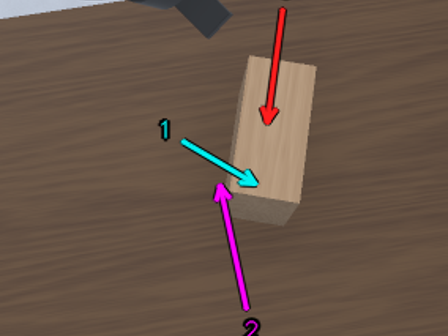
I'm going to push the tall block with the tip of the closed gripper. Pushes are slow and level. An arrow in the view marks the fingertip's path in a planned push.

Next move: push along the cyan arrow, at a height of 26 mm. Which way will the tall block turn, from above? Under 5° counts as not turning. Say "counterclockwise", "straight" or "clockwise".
counterclockwise
